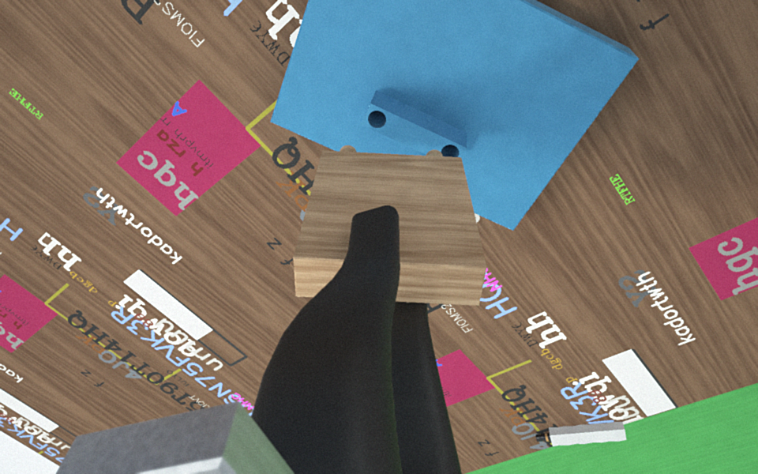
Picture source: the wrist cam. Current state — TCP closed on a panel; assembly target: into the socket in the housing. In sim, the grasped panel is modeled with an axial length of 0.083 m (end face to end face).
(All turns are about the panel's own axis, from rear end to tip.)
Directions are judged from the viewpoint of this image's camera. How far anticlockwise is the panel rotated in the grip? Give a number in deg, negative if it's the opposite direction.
-22
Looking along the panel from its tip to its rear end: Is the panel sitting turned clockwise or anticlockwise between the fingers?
Anticlockwise
